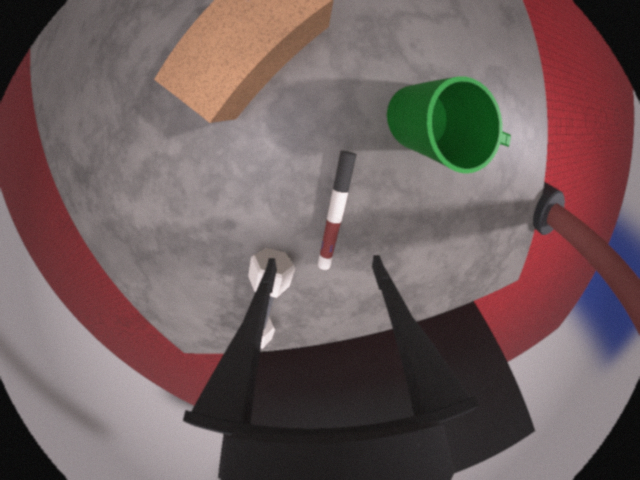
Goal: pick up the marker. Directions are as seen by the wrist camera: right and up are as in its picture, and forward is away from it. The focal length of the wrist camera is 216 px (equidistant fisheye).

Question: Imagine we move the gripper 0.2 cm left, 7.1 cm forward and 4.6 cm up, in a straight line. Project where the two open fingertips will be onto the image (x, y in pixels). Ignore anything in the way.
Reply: (288, 212) and (354, 210)

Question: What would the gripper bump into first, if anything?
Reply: Nothing
